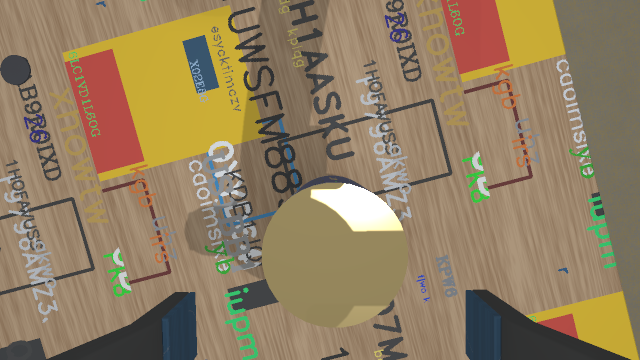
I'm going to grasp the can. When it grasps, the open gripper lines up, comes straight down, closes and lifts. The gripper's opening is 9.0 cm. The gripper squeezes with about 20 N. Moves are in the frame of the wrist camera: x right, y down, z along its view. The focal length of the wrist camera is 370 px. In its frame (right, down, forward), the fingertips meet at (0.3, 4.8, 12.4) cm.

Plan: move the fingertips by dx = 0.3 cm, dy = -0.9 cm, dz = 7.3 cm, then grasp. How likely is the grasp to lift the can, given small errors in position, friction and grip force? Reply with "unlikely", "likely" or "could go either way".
likely
